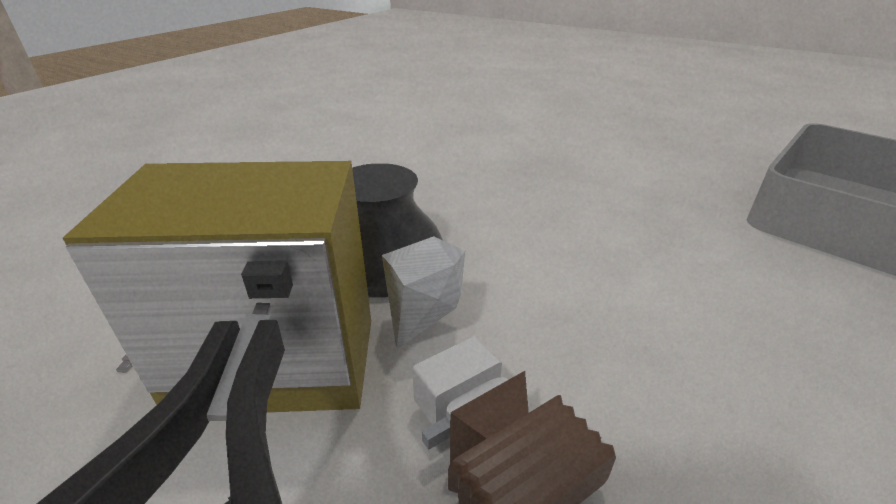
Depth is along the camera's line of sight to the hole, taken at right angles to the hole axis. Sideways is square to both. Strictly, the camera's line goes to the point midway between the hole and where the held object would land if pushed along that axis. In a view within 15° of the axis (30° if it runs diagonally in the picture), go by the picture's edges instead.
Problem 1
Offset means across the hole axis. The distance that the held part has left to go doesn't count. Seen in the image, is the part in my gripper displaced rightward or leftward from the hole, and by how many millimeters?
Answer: Rightward, 1.5 mm

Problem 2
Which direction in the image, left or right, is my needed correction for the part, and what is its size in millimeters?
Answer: Left, 1.5 mm

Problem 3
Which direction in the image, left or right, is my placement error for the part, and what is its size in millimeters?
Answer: Right, 1.5 mm

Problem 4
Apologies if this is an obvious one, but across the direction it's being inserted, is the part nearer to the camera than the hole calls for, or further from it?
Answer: further

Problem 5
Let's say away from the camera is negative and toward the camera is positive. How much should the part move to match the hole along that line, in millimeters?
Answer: +4.3 mm
